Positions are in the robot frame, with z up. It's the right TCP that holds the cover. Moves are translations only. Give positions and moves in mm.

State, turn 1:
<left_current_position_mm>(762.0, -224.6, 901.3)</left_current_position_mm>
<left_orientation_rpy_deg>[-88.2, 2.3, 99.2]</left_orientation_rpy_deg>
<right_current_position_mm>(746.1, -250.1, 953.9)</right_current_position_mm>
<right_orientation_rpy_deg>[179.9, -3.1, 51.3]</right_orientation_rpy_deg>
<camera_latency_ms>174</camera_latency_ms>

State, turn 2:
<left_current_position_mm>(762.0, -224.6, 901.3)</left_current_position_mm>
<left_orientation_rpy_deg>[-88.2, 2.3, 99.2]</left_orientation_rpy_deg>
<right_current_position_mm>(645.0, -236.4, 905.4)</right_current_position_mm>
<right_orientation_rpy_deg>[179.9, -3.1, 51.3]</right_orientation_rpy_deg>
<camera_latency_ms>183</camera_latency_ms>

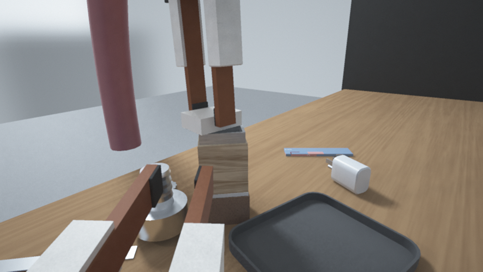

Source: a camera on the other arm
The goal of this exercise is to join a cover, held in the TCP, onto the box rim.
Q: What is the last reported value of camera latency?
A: 183 ms

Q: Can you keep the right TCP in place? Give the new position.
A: (645.0, -236.4, 905.4)
